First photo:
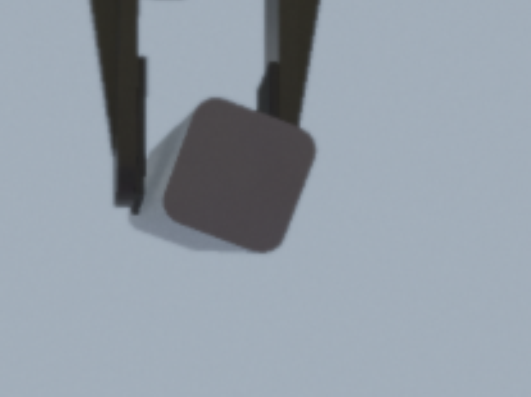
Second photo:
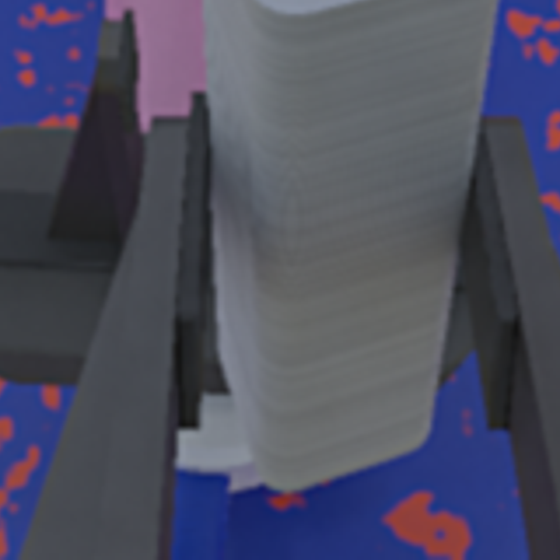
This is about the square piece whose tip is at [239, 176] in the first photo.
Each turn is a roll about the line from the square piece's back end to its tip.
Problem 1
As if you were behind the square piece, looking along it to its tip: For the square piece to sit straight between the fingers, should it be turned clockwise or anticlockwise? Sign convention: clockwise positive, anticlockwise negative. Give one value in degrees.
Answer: 18
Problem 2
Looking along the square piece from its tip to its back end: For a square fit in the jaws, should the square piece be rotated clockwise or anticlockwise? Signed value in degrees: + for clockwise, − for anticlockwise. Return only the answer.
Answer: -18
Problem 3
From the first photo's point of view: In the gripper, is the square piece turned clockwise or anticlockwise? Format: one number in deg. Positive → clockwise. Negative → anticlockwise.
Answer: 18
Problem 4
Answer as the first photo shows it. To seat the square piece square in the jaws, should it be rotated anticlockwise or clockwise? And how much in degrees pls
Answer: Anticlockwise, 18 degrees
